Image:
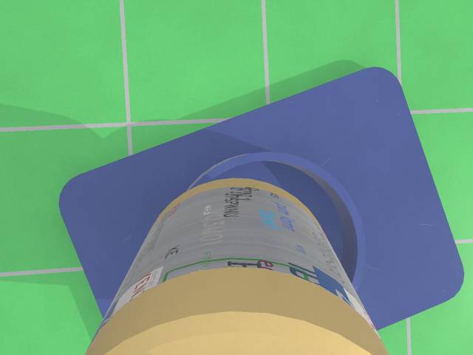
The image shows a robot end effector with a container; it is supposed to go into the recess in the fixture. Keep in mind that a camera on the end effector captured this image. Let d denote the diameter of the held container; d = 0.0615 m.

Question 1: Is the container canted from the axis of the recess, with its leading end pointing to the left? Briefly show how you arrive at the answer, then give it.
Leading end at (236, 267)
30 mm back along its center line: (236, 314)
If it were straight, that would be at (247, 292)
The difference has a component of 10.8 px to the left
At about 3.73 px/mm, that's 10.8 / 3.73 = 2.9 mm
Its tail end leans asin(2.9 / 30) = 6° that way, so its leading end points to the right
=> no
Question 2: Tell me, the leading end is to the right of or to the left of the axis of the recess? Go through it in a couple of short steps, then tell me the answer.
Leading end at (236, 267), recess at (268, 253)
Gap along the axis ≈ 13.4 mm
Pushed straight in, it lands at (232, 258)
Its miss has a component of 35.6 px to the left
Scale that way ≈ 2.75 px/mm
Offset = 35.6 / 2.75 = 12.9 mm
=> left
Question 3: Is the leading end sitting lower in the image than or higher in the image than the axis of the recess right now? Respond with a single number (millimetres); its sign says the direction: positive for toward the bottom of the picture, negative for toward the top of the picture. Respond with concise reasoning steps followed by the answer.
Leading end at (236, 267), recess at (268, 253)
Gap along the axis ≈ 13.4 mm
Pushed straight in, it lands at (232, 258)
Its miss has a component of 4.7 px toward the bottom of the picture
Scale that way ≈ 2.76 px/mm
Offset = 4.7 / 2.76 = 1.7 mm
=> 1.7
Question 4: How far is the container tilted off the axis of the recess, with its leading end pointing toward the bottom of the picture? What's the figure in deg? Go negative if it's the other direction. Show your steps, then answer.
Leading end at (236, 267)
30 mm back along its center line: (236, 314)
If it were straight, that would be at (247, 292)
The difference has a component of 22.1 px toward the bottom of the picture
At about 3.72 px/mm, that's 22.1 / 3.72 = 5.9 mm
Its tail end leans asin(5.9 / 30) = 11° that way, so its leading end points toward the top of the picture
=> -11
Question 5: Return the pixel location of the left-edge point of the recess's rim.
(175, 254)
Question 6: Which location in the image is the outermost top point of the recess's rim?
(268, 160)
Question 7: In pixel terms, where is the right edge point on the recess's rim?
(357, 251)
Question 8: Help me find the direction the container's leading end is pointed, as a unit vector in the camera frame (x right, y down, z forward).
[0.00, -0.23, 0.97]
